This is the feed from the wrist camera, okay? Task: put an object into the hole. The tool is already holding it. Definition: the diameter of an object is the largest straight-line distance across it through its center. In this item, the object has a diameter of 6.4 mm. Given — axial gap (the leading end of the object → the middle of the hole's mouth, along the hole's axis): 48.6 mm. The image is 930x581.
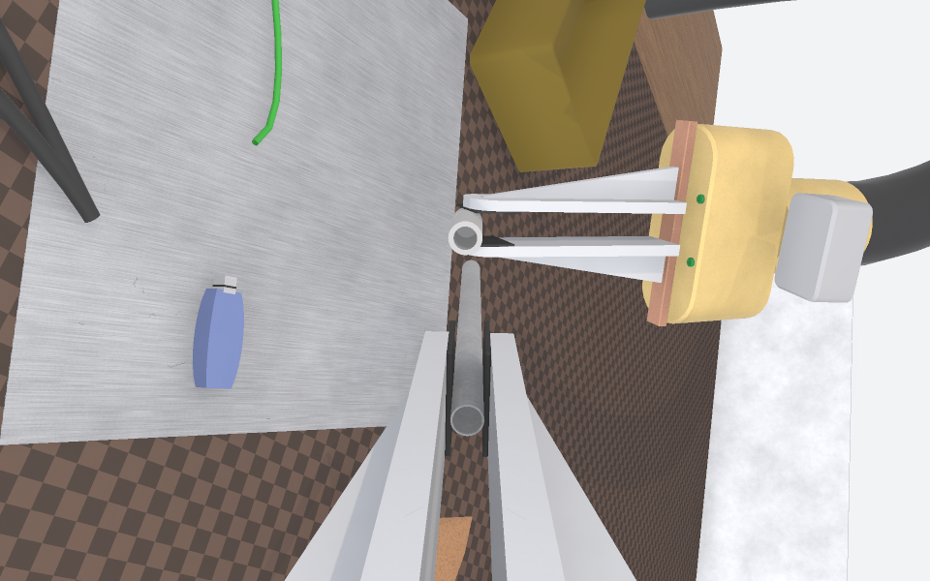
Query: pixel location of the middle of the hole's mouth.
(465, 238)
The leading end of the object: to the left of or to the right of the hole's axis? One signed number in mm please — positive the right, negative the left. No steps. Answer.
3.0
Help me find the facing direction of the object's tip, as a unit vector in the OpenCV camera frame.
[0.01, -0.24, 0.97]
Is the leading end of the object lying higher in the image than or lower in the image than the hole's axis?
Lower
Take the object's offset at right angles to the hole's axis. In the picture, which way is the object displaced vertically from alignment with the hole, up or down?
Down
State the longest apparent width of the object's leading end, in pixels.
18 px
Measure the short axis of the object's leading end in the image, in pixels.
17 px
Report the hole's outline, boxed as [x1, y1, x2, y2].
[453, 226, 477, 249]
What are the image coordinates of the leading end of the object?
(471, 268)
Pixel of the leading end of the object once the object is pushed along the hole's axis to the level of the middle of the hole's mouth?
(472, 244)
